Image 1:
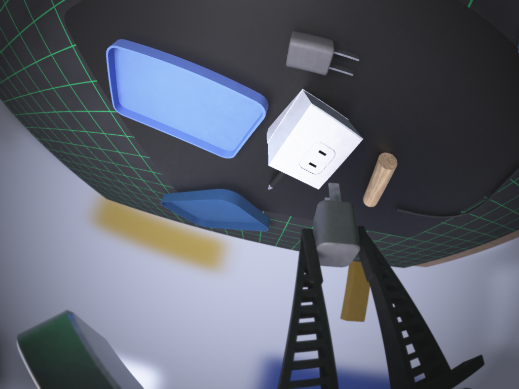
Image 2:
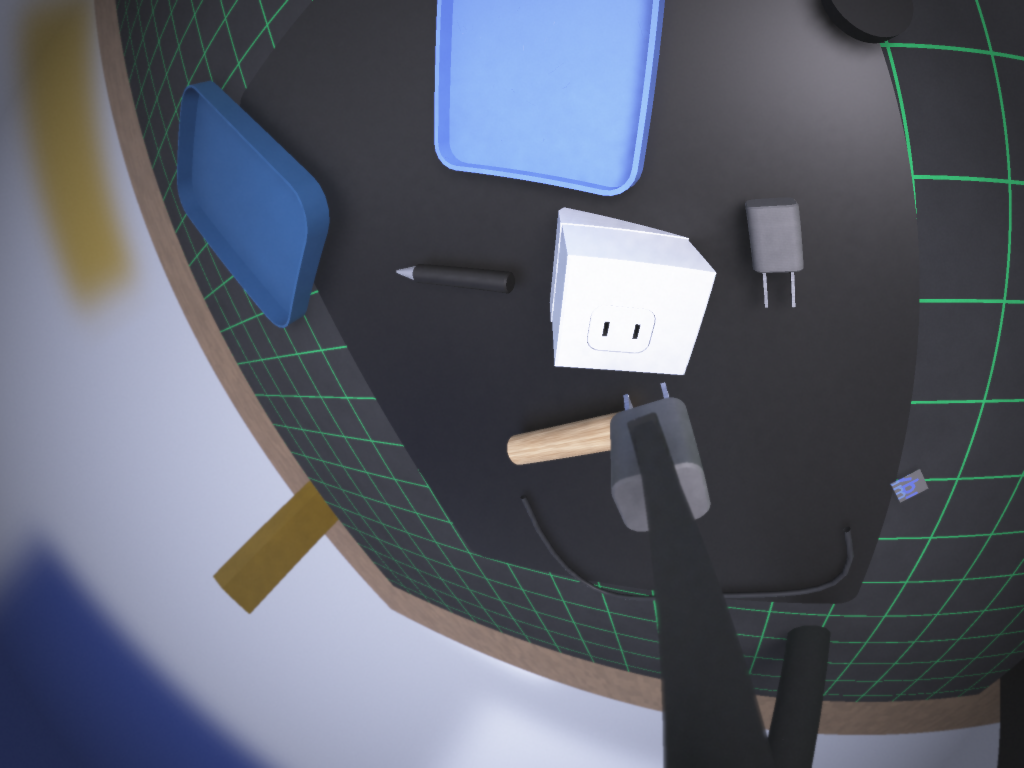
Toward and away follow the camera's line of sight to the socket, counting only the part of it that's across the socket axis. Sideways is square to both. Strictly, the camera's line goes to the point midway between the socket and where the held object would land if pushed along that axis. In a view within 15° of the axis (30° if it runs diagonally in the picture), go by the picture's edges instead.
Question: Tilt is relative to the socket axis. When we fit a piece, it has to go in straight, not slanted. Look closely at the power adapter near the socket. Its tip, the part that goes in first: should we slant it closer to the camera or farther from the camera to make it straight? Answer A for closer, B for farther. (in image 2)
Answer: A
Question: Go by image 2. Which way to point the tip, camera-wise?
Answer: Toward the camera.
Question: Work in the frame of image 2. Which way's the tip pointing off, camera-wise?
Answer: Away from the camera.
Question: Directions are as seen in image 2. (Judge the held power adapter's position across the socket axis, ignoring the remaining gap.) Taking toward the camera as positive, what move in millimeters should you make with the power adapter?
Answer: 1 mm
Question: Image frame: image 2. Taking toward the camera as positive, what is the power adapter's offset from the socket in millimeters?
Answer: -1 mm
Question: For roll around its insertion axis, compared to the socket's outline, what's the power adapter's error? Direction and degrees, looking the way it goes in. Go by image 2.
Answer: Counterclockwise 29.1°
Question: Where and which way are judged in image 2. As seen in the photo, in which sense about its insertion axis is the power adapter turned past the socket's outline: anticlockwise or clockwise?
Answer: anticlockwise
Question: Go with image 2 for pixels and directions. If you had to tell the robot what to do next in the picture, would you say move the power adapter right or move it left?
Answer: I'd say move it left.
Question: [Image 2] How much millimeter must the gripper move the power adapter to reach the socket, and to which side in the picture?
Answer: 2 mm to the left
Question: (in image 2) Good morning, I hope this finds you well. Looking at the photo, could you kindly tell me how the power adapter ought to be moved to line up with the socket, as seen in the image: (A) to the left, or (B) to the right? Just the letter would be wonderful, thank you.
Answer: A
